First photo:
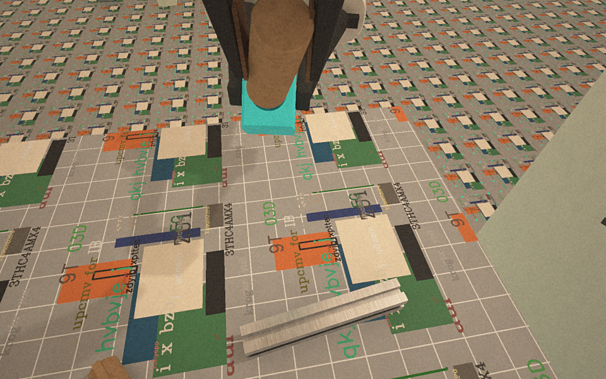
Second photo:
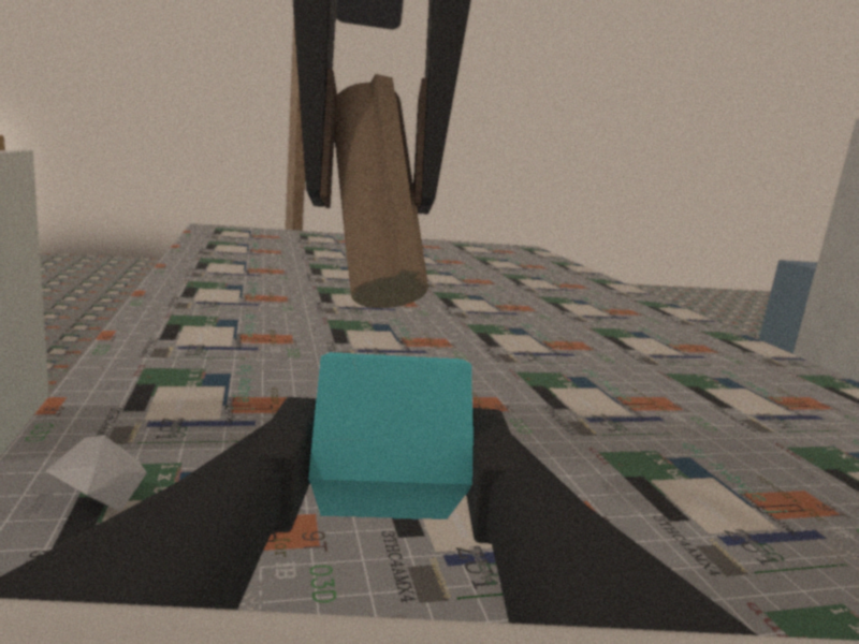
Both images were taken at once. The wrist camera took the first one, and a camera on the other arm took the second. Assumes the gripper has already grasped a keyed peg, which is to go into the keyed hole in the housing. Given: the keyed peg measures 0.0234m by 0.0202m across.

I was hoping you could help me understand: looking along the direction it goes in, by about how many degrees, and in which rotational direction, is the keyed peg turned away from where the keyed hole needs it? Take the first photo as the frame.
20° counterclockwise
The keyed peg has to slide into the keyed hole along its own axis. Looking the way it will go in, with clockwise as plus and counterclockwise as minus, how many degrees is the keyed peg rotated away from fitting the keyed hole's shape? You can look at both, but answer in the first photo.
-20°
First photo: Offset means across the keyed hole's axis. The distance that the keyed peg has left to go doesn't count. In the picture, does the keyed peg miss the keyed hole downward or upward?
It misses downward in the picture.
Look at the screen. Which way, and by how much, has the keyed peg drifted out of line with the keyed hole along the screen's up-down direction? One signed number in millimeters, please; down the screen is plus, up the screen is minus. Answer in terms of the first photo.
+4.7 mm
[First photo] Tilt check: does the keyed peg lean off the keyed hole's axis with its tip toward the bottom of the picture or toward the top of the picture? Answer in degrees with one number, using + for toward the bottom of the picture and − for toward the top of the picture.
6
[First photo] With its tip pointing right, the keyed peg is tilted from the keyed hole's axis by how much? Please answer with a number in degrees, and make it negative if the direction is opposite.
-9
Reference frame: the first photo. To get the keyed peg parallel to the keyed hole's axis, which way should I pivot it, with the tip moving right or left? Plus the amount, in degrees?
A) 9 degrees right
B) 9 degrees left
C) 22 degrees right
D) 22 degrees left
A
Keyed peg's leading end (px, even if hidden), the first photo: [267, 88]
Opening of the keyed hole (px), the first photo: [268, 92]
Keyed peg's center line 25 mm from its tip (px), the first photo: [272, 66]
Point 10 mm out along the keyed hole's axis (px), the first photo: [267, 87]
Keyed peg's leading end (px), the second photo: [390, 294]
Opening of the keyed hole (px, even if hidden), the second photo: [393, 386]
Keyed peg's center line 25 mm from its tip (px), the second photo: [379, 209]
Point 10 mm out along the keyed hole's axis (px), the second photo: [394, 347]
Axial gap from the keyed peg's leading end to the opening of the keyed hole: 27.0 mm
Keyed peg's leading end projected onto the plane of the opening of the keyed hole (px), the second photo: [385, 393]
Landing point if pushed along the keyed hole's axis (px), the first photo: [270, 100]
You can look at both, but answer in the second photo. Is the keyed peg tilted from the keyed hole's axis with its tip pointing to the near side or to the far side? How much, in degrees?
6 degrees to the far side
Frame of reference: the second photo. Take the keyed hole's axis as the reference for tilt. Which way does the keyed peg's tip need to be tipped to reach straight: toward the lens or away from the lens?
Toward the lens, by 6°.
